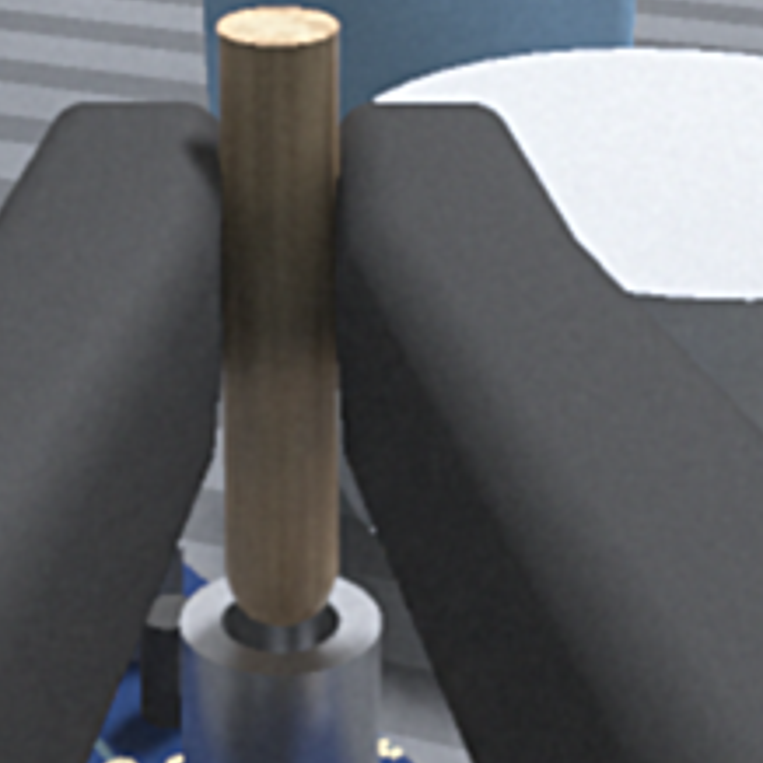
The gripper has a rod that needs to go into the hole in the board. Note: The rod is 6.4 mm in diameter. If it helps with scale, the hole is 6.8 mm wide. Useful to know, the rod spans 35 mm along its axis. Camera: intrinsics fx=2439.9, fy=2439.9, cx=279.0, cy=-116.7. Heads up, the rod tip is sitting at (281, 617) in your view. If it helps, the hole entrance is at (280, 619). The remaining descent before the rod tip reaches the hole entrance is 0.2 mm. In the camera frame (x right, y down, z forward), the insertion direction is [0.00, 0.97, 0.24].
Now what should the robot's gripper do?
It's lined up and straight, so push it straight in.
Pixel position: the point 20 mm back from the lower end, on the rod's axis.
(279, 286)
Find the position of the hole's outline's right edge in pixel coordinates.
(340, 619)
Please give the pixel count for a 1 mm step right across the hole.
17.8
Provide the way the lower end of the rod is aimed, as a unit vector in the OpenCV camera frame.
[0.01, 0.97, 0.24]
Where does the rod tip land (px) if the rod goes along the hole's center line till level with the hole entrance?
(281, 619)
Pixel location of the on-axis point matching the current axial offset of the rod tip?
(280, 617)
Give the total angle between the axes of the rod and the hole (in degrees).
0
